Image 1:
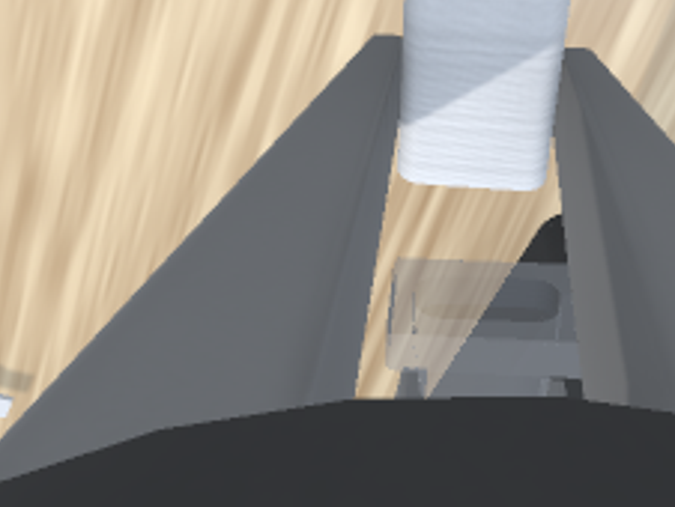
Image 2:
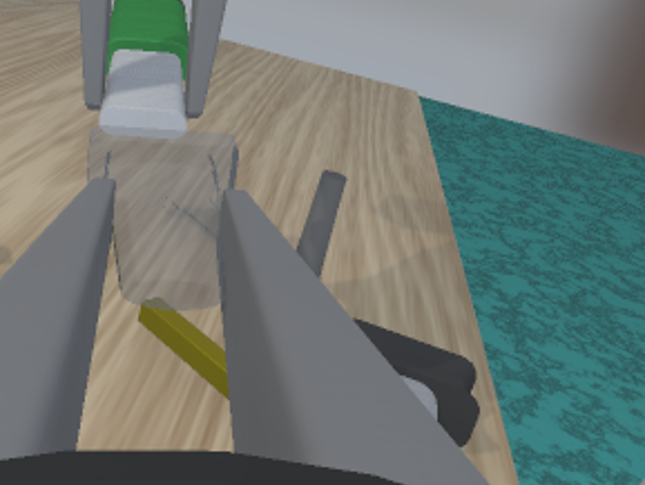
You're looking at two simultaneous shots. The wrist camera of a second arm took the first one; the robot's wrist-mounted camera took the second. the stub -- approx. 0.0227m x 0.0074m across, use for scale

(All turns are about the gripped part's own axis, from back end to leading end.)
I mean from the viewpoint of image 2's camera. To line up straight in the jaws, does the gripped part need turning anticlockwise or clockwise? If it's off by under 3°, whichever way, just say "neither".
neither
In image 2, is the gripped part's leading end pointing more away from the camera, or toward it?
away
